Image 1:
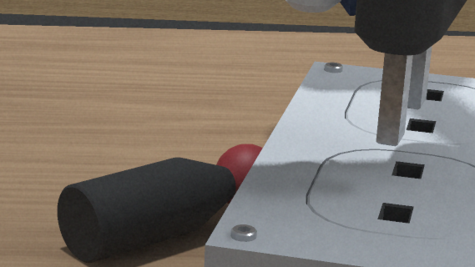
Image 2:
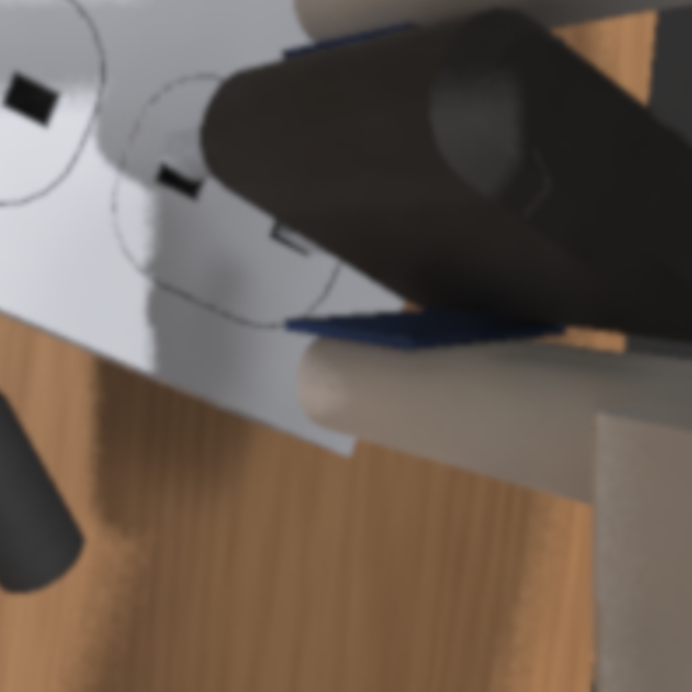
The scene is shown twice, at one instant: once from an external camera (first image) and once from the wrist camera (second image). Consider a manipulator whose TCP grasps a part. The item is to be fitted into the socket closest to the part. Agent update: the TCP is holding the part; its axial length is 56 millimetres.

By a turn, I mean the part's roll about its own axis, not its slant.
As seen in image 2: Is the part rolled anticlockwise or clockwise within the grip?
clockwise
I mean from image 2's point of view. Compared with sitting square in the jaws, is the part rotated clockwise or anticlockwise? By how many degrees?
clockwise, 29 deg
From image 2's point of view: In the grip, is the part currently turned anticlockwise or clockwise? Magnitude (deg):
clockwise, 29 deg
